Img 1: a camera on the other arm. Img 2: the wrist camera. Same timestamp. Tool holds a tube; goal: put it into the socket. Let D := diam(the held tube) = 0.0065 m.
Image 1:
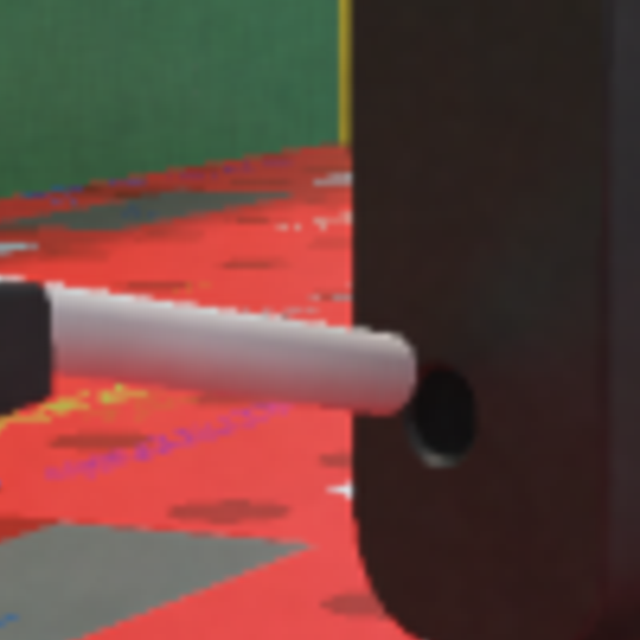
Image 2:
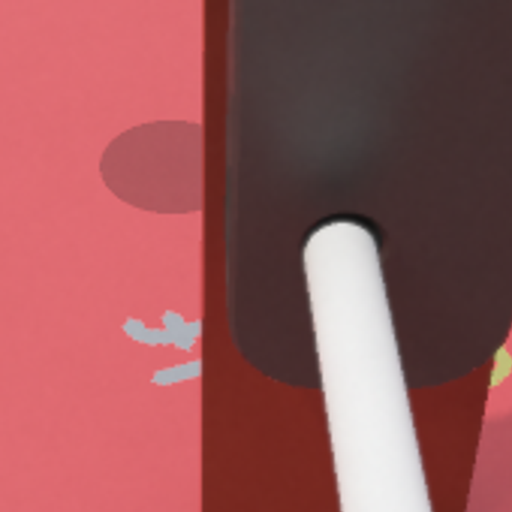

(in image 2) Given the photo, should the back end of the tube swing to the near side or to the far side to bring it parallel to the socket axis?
far side
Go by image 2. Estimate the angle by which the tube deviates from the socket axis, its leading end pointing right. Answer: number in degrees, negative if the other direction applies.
-3
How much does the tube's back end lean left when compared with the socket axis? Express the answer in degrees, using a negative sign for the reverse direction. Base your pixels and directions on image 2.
-3
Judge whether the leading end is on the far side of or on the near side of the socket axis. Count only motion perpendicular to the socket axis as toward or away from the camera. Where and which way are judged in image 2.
near side
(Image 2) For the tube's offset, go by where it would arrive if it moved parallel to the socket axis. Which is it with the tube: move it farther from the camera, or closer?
Move it farther from the camera, 3.8 mm.
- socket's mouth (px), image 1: (439, 414)
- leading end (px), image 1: (385, 375)
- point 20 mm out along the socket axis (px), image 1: (256, 444)
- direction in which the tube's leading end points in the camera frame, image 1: [0.73, 0.07, 0.68]
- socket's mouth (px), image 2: (344, 247)
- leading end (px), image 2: (340, 255)
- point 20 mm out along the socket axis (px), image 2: (358, 404)
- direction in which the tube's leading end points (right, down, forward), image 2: [-0.06, -0.67, 0.74]
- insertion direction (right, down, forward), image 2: [-0.04, -0.81, 0.59]
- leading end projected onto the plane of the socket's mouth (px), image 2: (336, 217)
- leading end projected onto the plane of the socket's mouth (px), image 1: (431, 368)
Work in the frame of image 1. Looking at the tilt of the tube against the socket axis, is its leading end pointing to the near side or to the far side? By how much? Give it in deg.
far side, 3°
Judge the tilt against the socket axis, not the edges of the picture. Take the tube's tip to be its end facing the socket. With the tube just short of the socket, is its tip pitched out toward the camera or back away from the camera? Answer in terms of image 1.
Back away from the camera
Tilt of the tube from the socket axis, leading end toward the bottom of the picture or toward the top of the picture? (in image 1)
down
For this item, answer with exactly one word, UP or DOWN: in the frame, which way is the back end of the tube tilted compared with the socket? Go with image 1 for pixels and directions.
UP
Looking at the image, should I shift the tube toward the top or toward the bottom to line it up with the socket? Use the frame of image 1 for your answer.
Shift it toward the bottom of the image.
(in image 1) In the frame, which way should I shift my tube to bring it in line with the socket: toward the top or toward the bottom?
bottom
